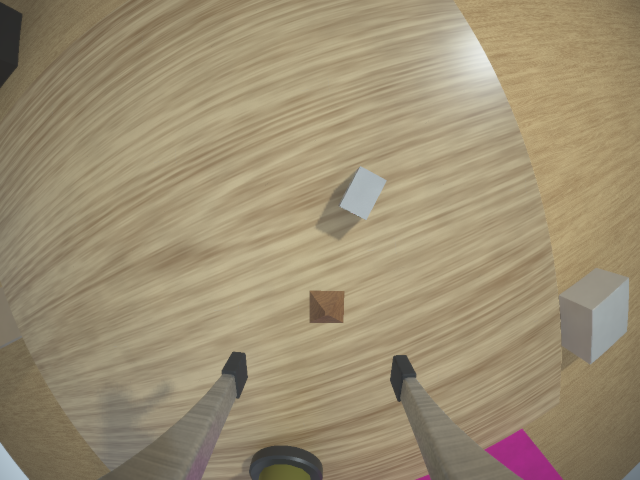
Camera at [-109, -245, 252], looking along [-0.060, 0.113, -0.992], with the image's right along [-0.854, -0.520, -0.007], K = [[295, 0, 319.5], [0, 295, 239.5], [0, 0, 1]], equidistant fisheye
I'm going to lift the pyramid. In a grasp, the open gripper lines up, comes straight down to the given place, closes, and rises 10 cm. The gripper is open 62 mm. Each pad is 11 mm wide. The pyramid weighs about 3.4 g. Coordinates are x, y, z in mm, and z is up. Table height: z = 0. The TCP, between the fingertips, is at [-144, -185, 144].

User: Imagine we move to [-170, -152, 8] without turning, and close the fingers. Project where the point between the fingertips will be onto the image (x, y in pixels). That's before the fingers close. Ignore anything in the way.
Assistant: [326, 327]

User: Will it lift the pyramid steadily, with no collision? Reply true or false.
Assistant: false

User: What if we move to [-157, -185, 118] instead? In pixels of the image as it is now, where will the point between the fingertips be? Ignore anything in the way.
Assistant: [341, 353]

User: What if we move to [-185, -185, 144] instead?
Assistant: [394, 403]

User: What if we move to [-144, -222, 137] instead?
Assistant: [366, 294]

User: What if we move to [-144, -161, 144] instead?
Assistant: [291, 404]

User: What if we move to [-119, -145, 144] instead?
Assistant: [228, 401]

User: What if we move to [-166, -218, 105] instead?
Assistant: [386, 302]

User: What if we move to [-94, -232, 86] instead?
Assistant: [286, 207]

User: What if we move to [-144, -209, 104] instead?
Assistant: [342, 295]
